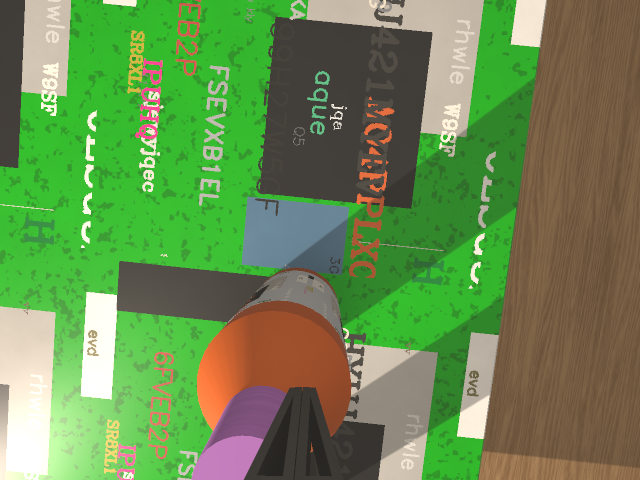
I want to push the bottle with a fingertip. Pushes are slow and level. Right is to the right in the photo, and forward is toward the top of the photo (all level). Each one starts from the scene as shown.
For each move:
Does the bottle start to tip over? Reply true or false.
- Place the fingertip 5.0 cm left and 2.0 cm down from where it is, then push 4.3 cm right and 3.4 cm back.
true
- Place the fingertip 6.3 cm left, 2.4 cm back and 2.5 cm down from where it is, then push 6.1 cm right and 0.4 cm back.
true
